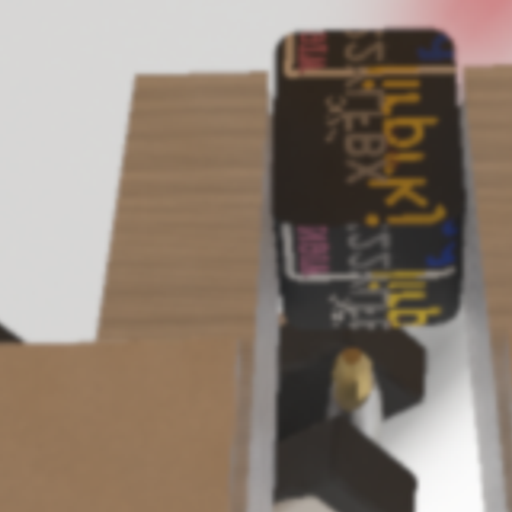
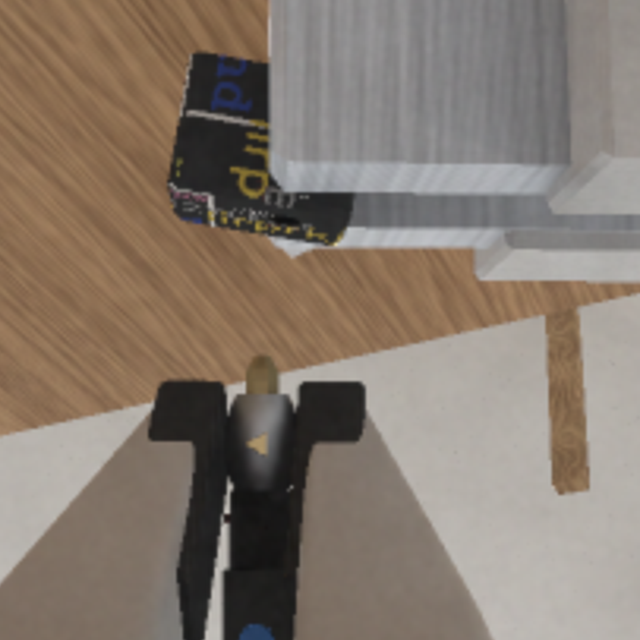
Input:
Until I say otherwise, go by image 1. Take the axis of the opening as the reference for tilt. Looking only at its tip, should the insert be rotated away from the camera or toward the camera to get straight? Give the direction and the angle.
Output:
Toward the camera, 8°
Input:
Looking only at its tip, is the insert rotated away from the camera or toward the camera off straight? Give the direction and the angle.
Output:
Away from the camera, 8°
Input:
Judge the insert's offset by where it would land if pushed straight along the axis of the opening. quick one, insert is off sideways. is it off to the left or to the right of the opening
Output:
to the left
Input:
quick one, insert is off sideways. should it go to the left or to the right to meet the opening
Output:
to the right
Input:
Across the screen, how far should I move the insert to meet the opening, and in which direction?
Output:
1 mm to the right
